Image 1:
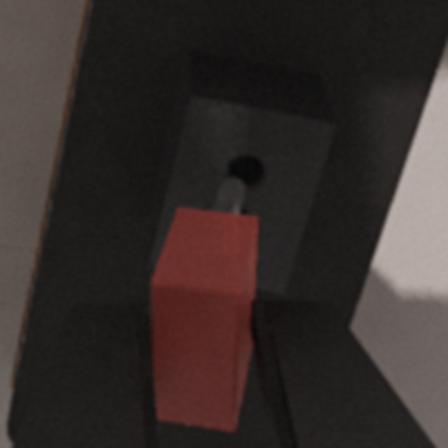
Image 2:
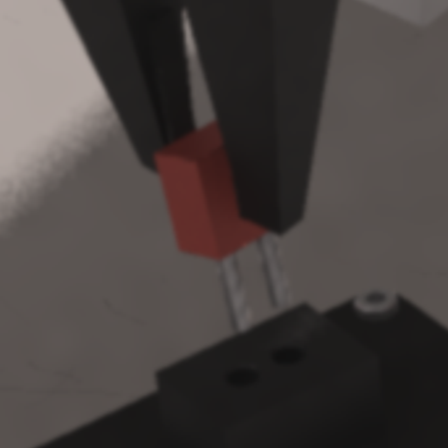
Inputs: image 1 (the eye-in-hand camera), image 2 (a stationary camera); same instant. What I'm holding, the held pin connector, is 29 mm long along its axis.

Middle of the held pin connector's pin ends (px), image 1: [231, 216]
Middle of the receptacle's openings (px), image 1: [239, 198]
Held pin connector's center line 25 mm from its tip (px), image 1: [199, 334]
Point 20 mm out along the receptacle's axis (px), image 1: [250, 290]
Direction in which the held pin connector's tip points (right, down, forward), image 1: [0.26, -0.34, 0.90]
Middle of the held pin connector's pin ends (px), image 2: [261, 314]
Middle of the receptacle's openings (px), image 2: [265, 364]
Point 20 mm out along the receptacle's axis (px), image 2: [250, 250]
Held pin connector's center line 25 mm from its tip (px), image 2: [224, 159]
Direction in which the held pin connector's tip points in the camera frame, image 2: [0.23, 0.89, 0.40]
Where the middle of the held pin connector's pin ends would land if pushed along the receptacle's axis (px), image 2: [267, 355]
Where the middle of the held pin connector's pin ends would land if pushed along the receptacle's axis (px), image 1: [228, 186]

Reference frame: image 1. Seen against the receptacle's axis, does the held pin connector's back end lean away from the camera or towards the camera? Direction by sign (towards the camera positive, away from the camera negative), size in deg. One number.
4

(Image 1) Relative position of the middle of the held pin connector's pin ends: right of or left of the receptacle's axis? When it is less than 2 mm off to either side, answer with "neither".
neither

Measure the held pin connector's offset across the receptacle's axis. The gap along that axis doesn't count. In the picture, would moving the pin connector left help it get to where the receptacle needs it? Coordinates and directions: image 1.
No

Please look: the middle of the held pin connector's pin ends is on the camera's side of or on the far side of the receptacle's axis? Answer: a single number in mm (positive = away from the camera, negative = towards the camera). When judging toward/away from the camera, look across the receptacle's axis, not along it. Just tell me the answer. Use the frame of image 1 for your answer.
-1.9

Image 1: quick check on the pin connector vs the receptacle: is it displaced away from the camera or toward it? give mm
toward the camera, 1.9 mm

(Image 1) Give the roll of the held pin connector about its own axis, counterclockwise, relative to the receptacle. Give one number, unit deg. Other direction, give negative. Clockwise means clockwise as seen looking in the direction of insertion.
12

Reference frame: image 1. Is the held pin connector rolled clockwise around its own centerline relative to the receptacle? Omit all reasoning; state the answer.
No

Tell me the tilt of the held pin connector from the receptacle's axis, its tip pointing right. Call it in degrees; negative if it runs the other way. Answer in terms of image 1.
11

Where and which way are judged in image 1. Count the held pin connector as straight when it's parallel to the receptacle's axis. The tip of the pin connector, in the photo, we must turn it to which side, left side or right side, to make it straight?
left

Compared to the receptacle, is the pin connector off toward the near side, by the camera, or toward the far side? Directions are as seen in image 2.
Toward the far side, 2.2 mm.

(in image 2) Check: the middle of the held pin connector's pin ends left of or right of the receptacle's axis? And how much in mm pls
Right, 0.4 mm

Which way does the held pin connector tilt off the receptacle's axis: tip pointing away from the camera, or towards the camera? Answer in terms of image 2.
Towards

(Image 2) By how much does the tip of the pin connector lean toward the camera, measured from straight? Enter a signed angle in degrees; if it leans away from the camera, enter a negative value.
10°
